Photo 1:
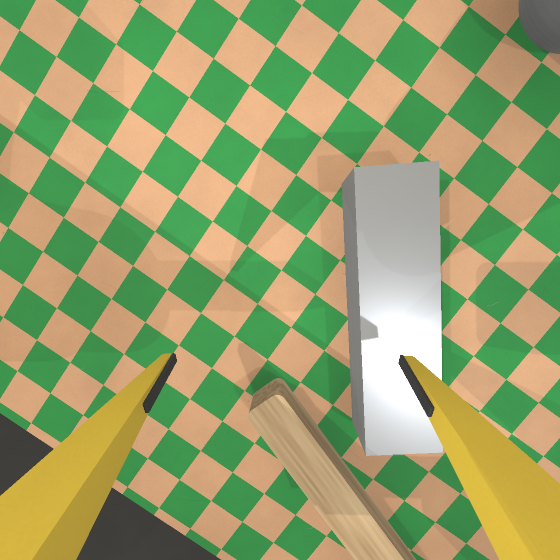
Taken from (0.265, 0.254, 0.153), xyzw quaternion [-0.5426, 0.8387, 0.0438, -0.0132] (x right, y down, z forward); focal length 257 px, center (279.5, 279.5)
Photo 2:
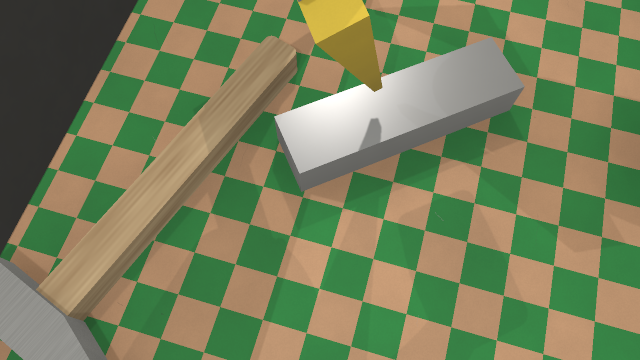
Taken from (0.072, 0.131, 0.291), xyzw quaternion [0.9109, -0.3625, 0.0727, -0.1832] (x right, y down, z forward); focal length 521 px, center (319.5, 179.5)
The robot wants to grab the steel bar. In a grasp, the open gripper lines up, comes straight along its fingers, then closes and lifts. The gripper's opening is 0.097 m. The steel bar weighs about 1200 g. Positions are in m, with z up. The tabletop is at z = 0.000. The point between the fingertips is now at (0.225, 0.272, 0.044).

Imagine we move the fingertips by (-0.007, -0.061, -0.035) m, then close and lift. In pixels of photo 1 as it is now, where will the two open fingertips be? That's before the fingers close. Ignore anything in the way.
(304, 302) and (478, 302)

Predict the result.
It's held firmly, and lifts cleanly.

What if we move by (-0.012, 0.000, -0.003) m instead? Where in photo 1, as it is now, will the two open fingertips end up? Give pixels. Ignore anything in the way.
(191, 378) and (406, 380)

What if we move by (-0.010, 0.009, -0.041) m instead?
(199, 351) and (361, 353)

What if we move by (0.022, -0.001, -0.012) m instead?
(169, 305) and (372, 305)

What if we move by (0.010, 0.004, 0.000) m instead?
(159, 339) and (382, 341)

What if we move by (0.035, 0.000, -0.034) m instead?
(175, 278) and (348, 278)

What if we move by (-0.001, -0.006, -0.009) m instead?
(196, 346) and (403, 347)
